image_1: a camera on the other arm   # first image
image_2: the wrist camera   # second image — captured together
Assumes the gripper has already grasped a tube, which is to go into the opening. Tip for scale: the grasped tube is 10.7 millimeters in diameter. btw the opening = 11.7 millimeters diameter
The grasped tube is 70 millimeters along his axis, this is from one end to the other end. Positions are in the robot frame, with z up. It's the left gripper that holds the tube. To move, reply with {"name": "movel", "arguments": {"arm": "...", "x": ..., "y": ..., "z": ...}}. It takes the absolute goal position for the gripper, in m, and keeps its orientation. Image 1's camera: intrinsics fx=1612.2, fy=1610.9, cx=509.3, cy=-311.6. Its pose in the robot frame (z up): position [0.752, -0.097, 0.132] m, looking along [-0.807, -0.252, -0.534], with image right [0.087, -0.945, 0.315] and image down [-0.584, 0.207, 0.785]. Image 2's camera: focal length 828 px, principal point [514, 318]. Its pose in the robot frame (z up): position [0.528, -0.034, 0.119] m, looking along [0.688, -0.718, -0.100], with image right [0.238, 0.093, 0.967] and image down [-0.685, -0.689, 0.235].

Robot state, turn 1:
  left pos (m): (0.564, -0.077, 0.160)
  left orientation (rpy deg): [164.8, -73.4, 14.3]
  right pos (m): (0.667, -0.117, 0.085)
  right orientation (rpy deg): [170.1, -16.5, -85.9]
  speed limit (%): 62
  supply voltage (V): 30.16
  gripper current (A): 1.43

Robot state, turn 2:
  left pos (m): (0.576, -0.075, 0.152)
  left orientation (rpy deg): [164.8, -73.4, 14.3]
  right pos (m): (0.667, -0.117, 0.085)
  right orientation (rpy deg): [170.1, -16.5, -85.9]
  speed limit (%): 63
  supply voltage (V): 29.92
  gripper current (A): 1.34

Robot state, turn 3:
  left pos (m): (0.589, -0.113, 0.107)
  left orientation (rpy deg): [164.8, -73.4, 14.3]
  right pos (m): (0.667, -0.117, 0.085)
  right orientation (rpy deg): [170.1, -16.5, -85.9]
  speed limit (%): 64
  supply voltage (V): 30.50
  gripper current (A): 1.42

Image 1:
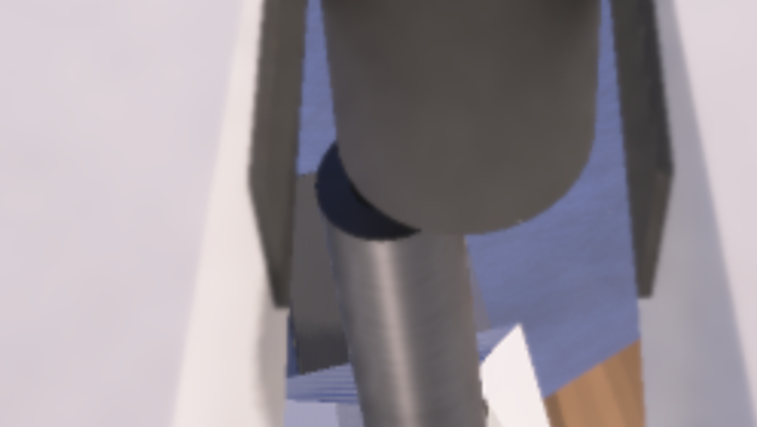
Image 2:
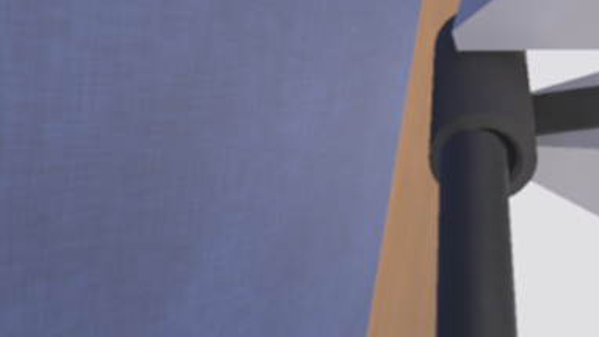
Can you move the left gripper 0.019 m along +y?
{"name": "movel", "arguments": {"arm": "left", "x": 0.589, "y": -0.094, "z": 0.107}}
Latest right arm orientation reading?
[170.1, -16.5, -85.9]
